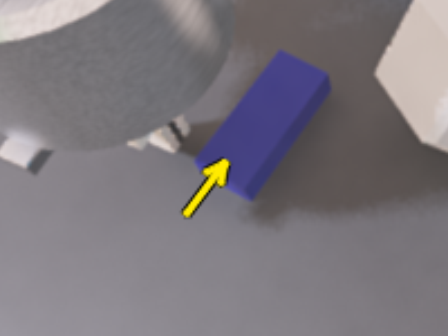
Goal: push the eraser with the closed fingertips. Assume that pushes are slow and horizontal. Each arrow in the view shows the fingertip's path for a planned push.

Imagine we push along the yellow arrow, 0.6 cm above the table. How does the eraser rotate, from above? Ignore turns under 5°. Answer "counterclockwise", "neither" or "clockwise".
neither
